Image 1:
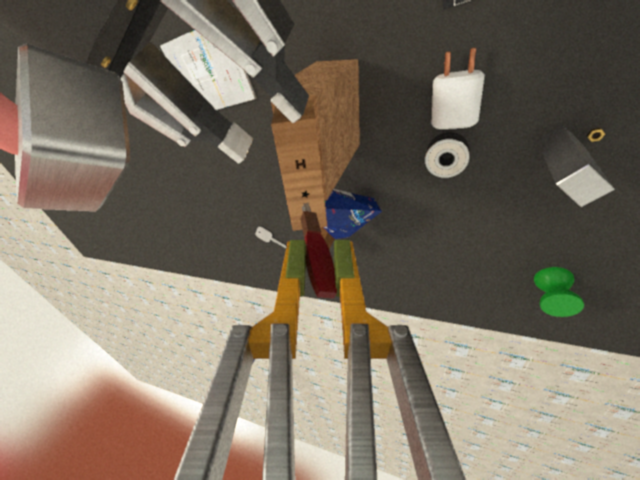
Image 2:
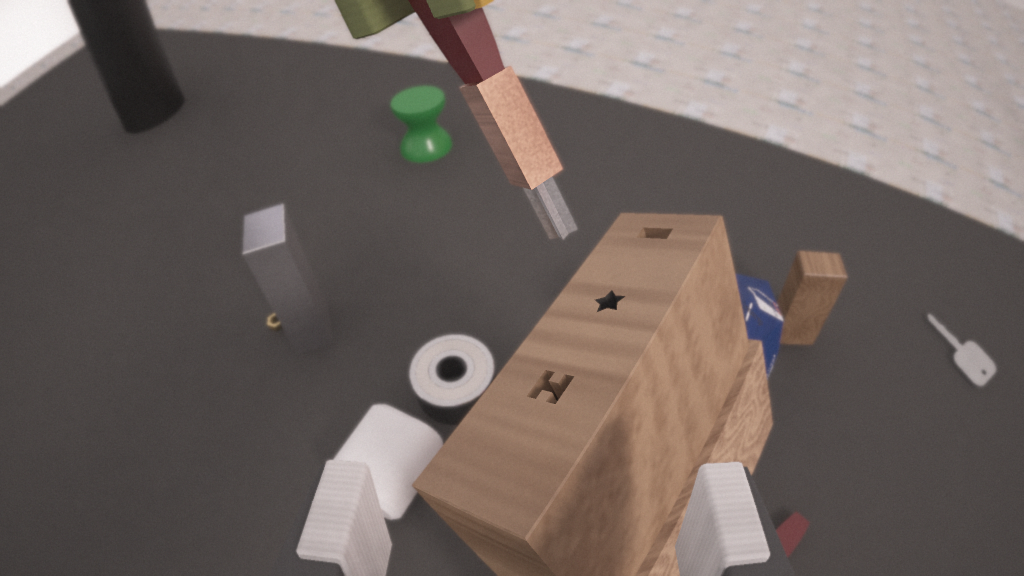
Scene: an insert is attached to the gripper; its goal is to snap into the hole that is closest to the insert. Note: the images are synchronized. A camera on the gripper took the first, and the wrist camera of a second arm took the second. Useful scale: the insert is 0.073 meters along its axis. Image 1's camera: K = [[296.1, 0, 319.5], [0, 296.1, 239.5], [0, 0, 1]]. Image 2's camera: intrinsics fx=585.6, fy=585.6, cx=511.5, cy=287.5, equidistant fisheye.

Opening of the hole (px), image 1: (305, 194)
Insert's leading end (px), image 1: (305, 205)
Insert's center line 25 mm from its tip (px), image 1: (311, 229)
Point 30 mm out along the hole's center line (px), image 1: (306, 219)
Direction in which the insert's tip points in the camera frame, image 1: [-0.17, -0.64, 0.75]
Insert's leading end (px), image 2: (564, 232)
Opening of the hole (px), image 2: (609, 301)
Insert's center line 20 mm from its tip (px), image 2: (513, 132)
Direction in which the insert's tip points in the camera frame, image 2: [0.45, 0.78, 0.45]
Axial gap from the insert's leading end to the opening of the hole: 20 mm
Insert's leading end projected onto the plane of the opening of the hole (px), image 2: (598, 314)
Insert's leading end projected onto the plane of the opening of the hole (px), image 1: (305, 189)
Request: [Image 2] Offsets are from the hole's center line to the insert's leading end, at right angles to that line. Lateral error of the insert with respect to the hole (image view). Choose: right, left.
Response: Left
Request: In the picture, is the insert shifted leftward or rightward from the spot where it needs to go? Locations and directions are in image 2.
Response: It's shifted leftward.
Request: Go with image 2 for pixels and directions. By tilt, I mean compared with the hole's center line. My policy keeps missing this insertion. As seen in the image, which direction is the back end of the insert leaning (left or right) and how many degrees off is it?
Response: Left, 3 degrees
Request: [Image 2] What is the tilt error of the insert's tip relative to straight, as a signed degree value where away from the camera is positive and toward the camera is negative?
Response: -5°
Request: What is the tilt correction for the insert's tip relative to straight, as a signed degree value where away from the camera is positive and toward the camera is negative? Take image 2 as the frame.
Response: +5°
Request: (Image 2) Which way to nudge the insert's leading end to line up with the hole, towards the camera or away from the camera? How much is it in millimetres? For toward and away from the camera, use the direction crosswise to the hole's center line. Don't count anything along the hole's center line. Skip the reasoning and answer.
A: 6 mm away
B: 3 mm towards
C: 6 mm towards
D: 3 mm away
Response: D
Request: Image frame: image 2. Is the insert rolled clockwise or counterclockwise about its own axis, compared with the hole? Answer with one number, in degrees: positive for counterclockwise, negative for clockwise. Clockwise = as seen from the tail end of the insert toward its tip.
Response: -24
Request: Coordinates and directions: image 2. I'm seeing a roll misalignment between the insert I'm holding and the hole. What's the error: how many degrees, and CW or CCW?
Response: 24° CW
